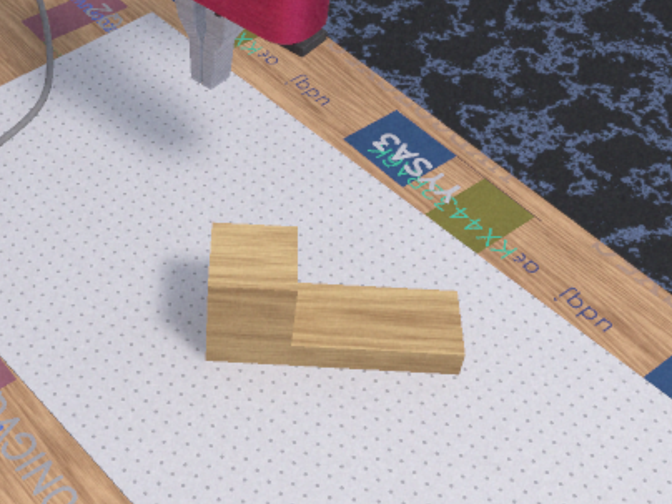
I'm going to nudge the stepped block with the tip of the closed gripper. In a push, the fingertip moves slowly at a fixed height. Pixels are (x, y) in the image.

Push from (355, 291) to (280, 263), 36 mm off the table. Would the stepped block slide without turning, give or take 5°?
No

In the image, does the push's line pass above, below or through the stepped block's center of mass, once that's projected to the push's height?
Above it
